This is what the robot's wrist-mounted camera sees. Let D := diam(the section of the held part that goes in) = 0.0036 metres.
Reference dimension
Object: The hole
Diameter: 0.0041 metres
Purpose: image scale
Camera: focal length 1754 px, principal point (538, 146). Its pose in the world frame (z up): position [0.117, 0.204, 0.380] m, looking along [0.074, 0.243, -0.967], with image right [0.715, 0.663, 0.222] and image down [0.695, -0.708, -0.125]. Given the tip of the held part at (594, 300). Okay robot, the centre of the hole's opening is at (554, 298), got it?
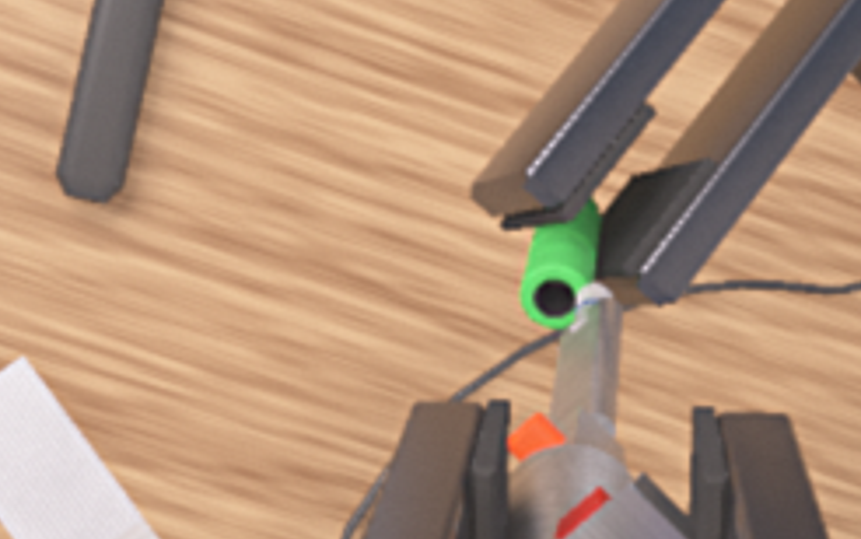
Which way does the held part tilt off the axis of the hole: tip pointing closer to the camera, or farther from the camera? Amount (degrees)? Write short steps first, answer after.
If it were straight, the held part would be seen about 25° from end-on
It's seen about 19° from end-on
Its tail end leans 25 - 19 = 6° closer to the camera, so its tip points farther from the camera
Answer: Farther, 6 degrees

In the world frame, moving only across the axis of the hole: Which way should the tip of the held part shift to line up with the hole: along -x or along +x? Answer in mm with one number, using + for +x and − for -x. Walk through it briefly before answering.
Move right ≈ -4.0 mm, along [0.81, 0.54, 0.23]
Move farther from the camera ≈ 0.6 mm, along [0.58, -0.67, -0.47]
x: -4.0 × 0.81 + 0.6 × 0.58 = -2.9 mm
Answer: -2.9

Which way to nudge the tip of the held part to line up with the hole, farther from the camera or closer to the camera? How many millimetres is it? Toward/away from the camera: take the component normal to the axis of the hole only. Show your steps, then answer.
Tip at (594, 300), hole at (554, 298)
Gap along the axis ≈ 0.3 mm
Pushed straight in, it lands at (594, 299)
Its miss has a component of 5.3 px closer to the camera
Scale that way ≈ 9.15 px/mm
Offset = 5.3 / 9.15 = 0.6 mm
Answer: Farther, 0.6 mm

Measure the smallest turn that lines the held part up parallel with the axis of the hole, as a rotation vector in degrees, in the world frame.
[5, 3, 1]

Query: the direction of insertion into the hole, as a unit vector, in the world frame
[-0.10, 0.52, -0.85]

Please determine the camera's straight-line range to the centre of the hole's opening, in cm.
17.6 cm

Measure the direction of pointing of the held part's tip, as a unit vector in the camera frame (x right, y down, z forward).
[0.07, -0.24, 0.97]

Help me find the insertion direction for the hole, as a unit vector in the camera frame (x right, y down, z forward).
[0.08, -0.33, 0.94]

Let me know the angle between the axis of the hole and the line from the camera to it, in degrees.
25 degrees

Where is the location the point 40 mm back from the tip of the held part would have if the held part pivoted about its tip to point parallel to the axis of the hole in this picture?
(567, 512)

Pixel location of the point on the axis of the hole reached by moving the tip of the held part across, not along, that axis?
(554, 299)
